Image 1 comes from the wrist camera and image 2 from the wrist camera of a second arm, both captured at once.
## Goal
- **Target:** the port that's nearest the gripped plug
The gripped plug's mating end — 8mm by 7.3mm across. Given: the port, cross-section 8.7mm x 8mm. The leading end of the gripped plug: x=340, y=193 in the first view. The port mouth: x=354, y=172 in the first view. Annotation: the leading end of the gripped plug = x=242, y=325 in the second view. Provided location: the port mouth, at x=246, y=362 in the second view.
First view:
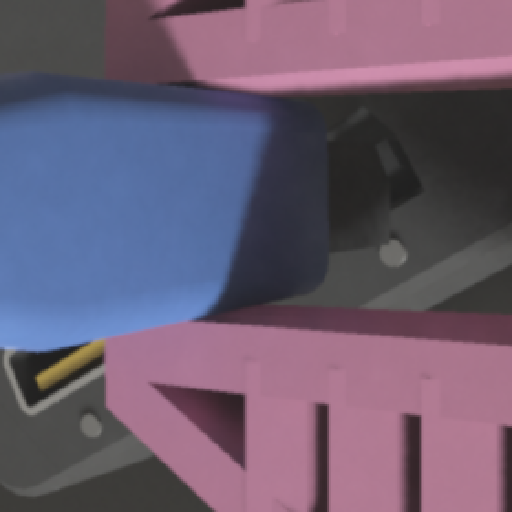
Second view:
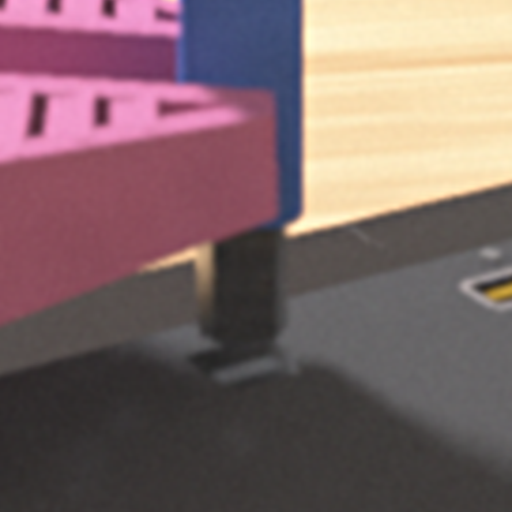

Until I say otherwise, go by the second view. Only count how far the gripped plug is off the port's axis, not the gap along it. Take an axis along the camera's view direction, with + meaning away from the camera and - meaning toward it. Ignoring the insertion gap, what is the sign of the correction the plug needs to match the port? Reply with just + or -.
-
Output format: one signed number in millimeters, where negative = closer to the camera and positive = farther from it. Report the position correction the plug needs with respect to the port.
-1.5
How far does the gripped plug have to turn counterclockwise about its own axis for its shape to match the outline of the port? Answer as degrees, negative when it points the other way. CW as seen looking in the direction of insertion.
29
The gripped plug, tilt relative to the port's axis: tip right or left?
right
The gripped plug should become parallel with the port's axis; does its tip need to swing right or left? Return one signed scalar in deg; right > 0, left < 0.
-2
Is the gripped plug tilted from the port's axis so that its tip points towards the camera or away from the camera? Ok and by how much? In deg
1 degree towards
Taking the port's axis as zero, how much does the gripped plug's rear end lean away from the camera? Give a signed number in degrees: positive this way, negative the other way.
1
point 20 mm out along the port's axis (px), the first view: x=204, y=171
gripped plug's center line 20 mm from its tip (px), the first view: x=189, y=201
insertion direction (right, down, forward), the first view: [0.53, -0.02, 0.85]
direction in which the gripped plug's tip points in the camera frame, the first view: [0.50, -0.03, 0.86]
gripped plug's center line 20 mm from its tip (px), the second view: x=241, y=118
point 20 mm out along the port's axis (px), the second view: x=251, y=156
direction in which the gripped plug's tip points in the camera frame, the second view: [-0.02, 0.95, 0.31]
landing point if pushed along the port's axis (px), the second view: x=242, y=354
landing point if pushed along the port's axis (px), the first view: x=358, y=192
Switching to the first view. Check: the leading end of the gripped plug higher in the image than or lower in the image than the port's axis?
lower
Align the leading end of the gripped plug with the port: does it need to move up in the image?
yes
